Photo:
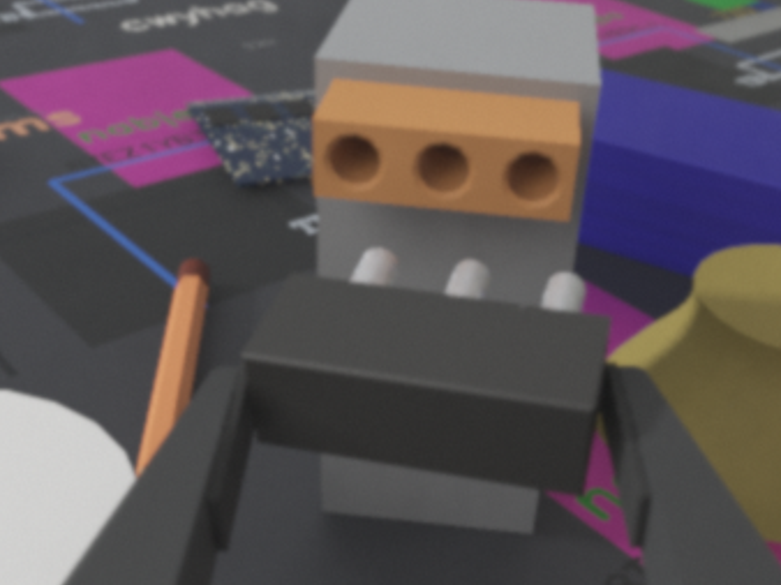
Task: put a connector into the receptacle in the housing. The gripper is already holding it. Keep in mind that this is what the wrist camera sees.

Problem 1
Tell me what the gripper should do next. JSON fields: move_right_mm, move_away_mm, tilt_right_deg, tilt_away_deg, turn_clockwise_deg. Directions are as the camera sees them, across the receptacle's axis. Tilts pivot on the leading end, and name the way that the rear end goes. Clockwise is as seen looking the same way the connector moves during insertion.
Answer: {"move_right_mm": -6.2, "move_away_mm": -6.9, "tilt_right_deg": 7, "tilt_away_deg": -6, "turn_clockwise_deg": 3}
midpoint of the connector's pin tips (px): (472, 275)
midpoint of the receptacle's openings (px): (443, 171)
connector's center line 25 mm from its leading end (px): (422, 404)
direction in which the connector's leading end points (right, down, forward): [0.22, -0.63, 0.75]
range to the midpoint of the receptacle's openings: 13.8 cm
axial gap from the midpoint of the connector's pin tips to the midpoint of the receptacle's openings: 13.9 mm
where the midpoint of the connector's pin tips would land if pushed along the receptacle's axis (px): (479, 225)
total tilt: 9 degrees
